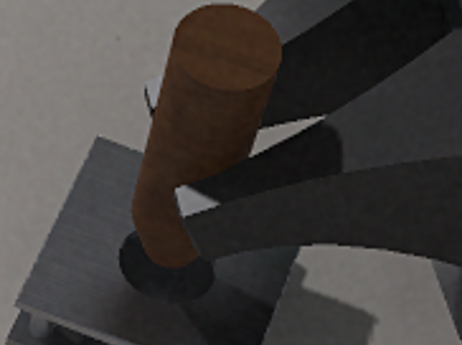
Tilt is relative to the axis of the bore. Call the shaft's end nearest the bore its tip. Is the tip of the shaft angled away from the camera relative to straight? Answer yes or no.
yes
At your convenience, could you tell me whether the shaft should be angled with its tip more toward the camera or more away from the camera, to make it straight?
Toward
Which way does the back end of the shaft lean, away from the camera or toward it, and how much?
Toward the camera, 6 degrees.
